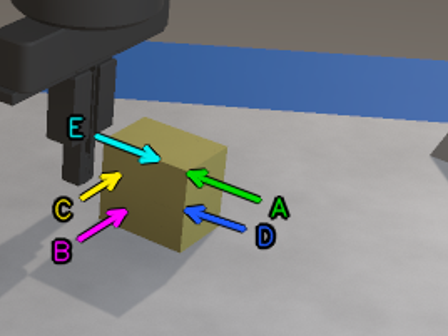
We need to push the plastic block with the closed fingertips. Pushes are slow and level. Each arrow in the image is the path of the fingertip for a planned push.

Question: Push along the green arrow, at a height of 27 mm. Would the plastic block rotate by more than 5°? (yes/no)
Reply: yes
